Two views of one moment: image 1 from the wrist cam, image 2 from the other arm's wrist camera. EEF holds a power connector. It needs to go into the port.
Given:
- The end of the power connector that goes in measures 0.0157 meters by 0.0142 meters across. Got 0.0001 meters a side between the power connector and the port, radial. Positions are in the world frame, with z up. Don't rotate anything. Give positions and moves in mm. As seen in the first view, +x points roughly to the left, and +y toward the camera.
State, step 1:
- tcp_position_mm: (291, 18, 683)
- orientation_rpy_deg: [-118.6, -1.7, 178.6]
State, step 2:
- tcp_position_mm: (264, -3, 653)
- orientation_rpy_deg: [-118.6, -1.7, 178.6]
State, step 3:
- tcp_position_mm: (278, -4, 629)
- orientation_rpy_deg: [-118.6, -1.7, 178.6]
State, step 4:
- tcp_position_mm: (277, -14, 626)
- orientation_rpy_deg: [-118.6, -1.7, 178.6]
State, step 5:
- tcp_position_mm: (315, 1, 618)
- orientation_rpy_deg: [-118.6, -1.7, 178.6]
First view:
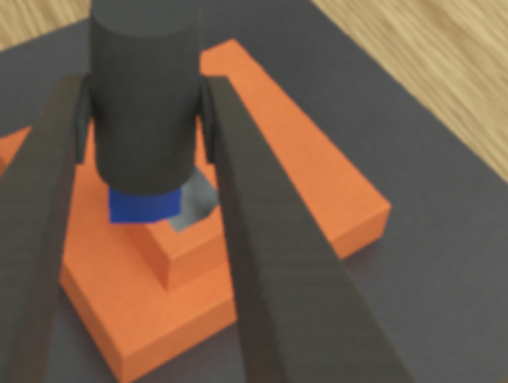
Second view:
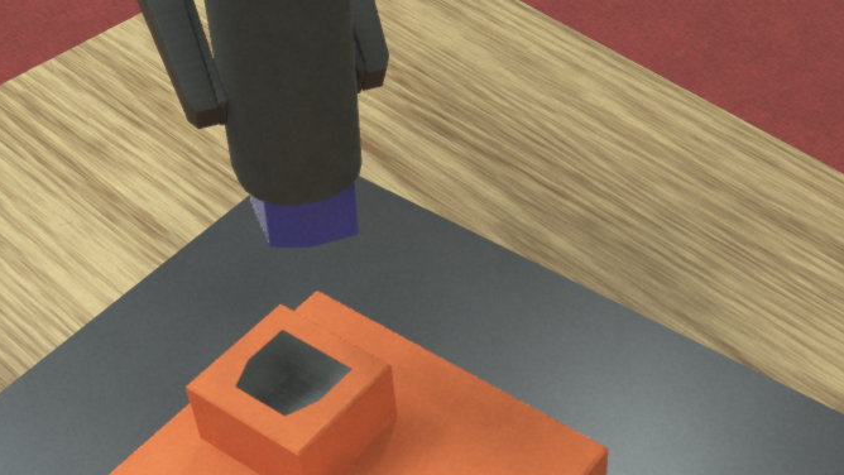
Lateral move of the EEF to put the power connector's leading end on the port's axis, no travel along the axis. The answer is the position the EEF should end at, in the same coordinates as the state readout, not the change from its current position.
(305, -13, 618)
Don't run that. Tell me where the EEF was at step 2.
(264, -3, 653)
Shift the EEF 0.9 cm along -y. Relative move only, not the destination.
(0, -9, 0)
